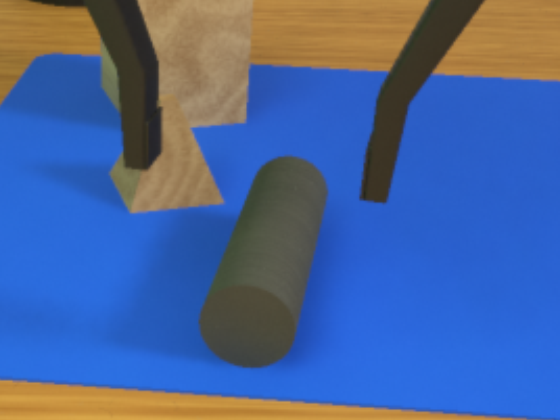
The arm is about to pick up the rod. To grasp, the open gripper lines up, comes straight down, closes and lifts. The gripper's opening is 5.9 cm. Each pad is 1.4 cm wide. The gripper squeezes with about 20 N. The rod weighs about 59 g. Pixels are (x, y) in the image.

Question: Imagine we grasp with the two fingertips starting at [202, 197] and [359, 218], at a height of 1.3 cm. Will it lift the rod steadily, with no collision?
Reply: Yes
